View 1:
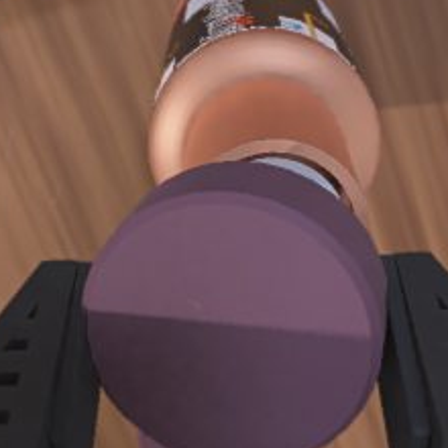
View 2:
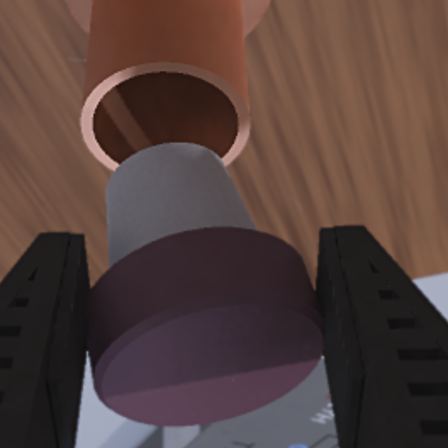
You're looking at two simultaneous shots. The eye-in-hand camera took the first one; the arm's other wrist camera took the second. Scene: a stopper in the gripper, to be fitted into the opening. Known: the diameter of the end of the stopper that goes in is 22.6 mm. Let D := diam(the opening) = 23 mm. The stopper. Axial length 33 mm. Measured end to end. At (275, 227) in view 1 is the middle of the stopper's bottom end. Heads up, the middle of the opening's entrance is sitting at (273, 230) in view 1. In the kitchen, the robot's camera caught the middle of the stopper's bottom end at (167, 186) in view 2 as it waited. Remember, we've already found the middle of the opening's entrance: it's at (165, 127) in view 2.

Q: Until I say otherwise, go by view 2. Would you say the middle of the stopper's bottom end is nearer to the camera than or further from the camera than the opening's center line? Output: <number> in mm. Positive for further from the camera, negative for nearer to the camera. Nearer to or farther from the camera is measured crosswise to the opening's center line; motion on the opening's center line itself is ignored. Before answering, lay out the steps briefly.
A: View 2: leading end at (167, 186), opening at (165, 127)
View 1: leading end at (275, 227), opening at (273, 230)
Let g be the gap along the axis, d the offset away from view 2's camera, and s the offset to the right in view 2
s ≈ 0.3 mm
In view 2 it looks 9.0 mm out along the axis: 0.7 g + 0.71 d = 9.0
In view 1 it looks -0.4 mm out along the axis: 0.37 g - 0.92 d - 0.14 s = -0.4
Solving: g = 8.9 mm, d = 3.9 mm
=> 3.9
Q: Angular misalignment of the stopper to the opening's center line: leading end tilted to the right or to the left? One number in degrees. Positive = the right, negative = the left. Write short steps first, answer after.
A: Leading end at (167, 186)
30 mm back along its center line: (209, 351)
If it were straight, that would be at (165, 355)
The difference has a component of 44.3 px to the right
At about 7.54 px/mm, that's 44.3 / 7.54 = 5.9 mm
Its back end leans asin(5.9 / 30) = 11° that way, so its leading end points to the left
=> -11
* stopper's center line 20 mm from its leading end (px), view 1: (248, 289)
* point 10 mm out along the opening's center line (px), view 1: (276, 259)
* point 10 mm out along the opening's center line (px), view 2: (165, 174)
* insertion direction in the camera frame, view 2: [-0.01, -0.76, 0.65]
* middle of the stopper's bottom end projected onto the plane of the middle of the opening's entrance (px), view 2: (167, 145)
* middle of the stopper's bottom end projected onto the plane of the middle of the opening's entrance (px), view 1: (272, 203)
